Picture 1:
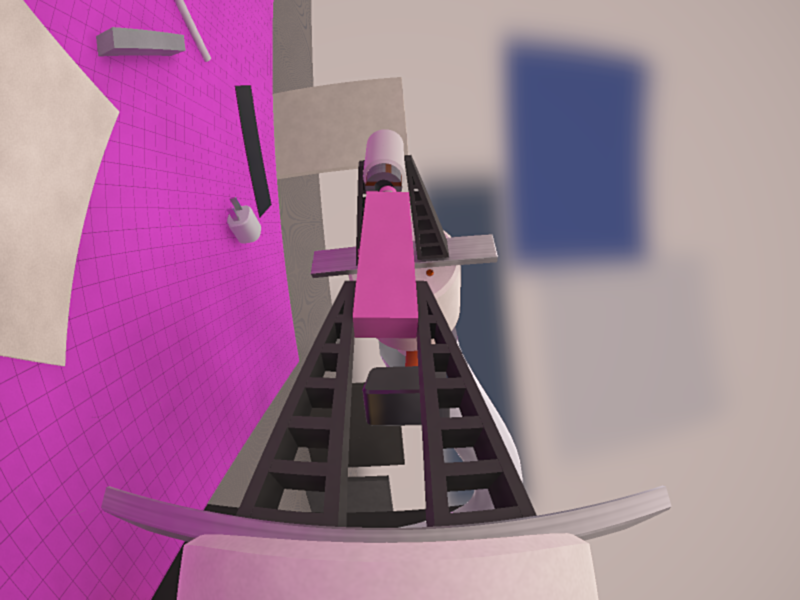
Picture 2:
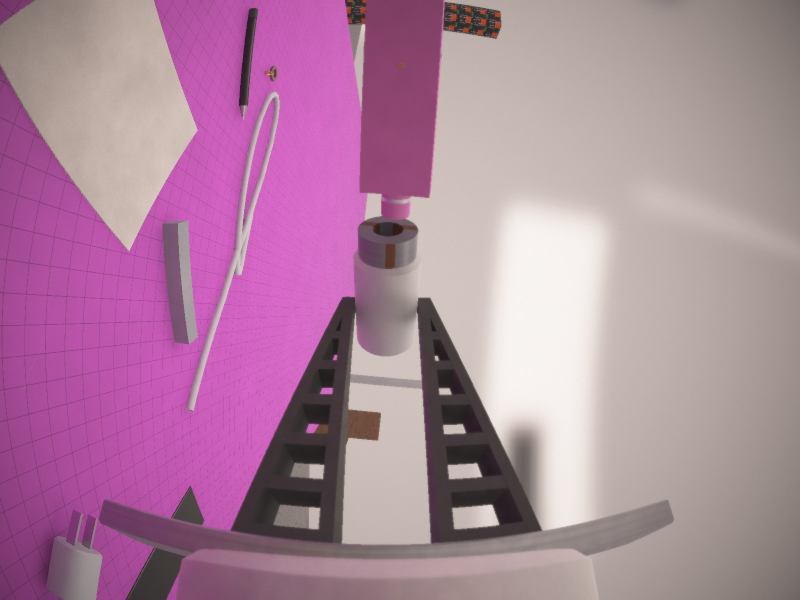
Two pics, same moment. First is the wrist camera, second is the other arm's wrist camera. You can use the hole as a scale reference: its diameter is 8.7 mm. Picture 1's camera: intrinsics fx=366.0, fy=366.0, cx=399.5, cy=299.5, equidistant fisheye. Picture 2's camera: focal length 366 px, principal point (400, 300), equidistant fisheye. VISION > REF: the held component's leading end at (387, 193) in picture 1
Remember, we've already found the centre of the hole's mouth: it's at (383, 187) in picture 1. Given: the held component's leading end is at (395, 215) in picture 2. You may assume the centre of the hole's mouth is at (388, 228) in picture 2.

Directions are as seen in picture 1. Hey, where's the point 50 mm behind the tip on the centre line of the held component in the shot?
(386, 264)
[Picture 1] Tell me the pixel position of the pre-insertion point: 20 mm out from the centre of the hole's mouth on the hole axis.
(383, 215)
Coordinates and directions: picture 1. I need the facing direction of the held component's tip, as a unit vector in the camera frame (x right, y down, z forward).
[-0.02, -0.71, 0.71]
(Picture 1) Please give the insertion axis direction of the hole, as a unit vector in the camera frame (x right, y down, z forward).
[-0.02, -0.79, 0.61]
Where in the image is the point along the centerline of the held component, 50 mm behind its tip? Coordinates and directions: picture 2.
(405, 26)
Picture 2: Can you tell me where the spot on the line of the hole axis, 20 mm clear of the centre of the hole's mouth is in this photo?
(390, 159)
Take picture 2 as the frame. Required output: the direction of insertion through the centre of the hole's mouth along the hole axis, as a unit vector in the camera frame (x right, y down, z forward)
[-0.04, 0.78, 0.62]
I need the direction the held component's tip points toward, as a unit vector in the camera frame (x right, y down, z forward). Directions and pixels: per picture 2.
[-0.05, 0.86, 0.52]
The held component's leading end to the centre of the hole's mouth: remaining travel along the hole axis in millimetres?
4.5 mm
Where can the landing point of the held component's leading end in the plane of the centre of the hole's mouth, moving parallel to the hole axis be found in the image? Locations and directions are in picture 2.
(394, 229)
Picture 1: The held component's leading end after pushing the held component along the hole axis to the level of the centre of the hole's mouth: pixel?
(387, 187)
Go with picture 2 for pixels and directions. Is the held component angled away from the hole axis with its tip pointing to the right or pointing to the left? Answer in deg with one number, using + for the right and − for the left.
-0.7
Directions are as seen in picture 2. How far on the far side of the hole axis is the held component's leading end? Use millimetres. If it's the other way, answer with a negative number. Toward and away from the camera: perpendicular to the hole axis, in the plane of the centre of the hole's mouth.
-0.4
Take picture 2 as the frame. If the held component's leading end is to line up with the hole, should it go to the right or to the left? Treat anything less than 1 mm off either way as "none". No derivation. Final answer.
left
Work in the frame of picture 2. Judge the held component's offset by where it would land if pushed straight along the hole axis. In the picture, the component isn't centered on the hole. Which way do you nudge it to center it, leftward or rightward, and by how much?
Leftward, 1.8 mm
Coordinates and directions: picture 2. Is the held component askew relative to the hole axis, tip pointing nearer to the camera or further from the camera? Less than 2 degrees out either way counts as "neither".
nearer
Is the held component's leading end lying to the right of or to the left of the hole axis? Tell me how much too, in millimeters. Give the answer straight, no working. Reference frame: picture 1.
right, 1.9 mm
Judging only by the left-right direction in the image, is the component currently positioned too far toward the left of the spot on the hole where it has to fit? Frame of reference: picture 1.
No
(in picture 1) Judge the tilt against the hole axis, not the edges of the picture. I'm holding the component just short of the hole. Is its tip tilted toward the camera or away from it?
Away from the camera.
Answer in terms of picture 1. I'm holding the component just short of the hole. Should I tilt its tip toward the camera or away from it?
Toward the camera.
